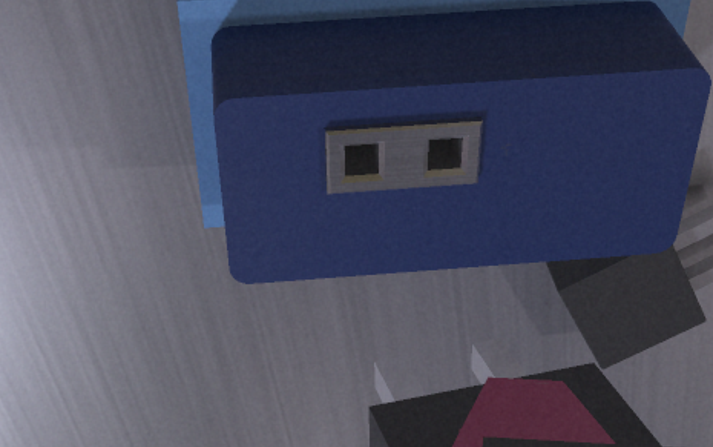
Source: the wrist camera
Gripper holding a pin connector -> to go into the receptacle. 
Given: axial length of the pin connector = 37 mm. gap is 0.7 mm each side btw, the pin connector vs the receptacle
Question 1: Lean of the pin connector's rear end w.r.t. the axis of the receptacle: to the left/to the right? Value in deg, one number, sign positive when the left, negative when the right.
-10.8

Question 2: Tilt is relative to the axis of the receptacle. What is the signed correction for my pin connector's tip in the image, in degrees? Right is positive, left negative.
10.8°

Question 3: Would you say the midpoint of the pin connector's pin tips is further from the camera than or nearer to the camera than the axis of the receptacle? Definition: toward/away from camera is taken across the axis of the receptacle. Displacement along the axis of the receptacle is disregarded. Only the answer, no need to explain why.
further
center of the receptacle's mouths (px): (404, 159)
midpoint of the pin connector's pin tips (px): (438, 362)
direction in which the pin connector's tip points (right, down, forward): [-0.26, -0.57, 0.78]
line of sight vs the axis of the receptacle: 31.8°

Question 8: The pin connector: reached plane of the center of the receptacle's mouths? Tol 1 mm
no
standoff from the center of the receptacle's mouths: 40.5 mm
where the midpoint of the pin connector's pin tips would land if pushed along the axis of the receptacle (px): (391, 180)
